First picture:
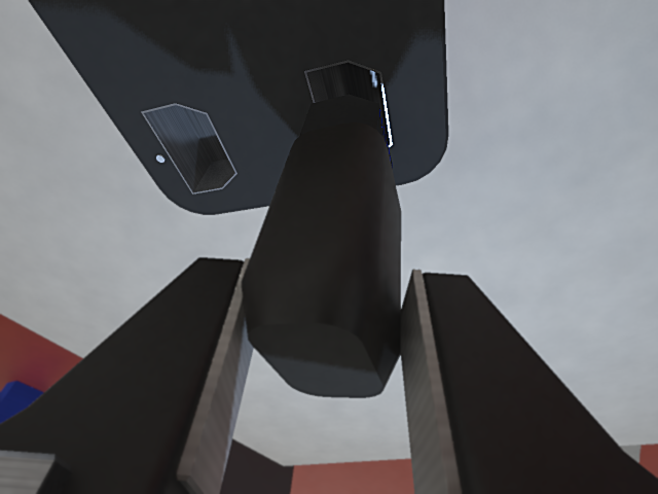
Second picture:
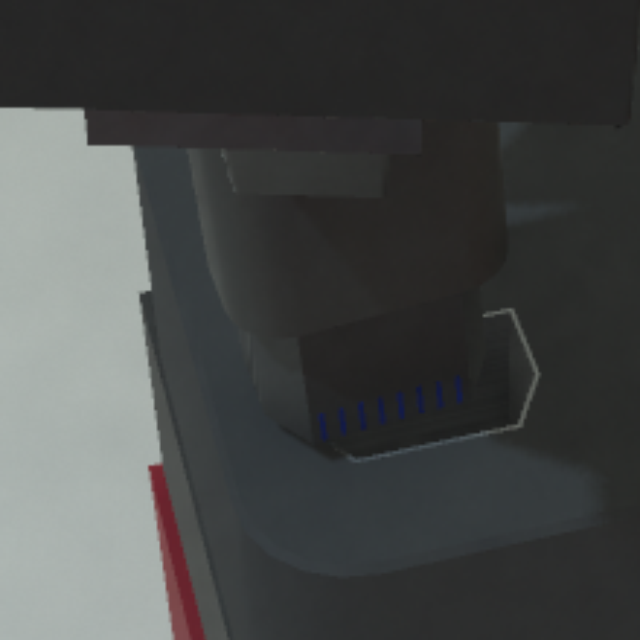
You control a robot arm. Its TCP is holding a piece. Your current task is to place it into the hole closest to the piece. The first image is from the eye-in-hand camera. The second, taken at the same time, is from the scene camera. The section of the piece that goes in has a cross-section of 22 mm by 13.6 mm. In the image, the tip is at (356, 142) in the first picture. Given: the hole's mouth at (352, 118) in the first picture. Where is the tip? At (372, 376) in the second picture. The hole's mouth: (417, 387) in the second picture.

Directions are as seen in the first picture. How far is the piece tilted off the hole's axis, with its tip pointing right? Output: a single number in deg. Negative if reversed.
3
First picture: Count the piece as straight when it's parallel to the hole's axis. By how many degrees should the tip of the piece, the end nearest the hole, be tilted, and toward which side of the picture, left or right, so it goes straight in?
3° to the left
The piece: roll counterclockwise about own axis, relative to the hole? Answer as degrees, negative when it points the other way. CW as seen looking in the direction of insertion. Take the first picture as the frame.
3
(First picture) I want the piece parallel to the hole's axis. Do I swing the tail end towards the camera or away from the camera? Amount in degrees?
3 degrees towards
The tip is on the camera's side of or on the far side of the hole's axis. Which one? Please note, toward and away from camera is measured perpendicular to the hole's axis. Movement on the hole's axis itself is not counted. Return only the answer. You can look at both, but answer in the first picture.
Far side
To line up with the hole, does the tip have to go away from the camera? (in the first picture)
No
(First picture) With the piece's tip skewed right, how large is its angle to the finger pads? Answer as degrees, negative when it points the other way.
5
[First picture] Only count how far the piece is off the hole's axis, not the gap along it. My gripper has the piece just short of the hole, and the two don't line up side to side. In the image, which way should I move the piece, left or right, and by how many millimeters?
Left, 1.2 mm
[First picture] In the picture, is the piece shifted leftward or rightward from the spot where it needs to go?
It's shifted rightward.
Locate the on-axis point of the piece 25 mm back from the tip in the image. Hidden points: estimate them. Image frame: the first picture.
(343, 219)
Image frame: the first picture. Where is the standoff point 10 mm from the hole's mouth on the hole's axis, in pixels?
(350, 140)
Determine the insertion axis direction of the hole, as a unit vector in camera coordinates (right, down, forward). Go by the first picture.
[0.08, -0.70, 0.71]
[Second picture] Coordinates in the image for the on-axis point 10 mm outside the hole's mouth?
(415, 316)
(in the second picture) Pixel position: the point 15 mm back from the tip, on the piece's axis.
(357, 260)
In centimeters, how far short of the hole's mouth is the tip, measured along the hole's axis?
0.29 cm
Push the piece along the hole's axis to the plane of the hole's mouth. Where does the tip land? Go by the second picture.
(373, 396)
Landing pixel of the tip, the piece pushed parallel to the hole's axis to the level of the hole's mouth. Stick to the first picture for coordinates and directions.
(356, 136)
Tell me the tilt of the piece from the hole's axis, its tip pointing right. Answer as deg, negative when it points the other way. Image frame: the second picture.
3
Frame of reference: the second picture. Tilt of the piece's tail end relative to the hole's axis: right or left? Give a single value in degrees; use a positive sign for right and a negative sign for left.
-3
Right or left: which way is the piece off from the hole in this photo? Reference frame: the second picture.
It's off to the left.
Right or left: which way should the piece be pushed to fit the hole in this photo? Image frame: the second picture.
It should be pushed to the right.
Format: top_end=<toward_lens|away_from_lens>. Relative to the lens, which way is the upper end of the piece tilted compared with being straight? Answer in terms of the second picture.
top_end=away_from_lens
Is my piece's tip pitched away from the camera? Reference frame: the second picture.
No.
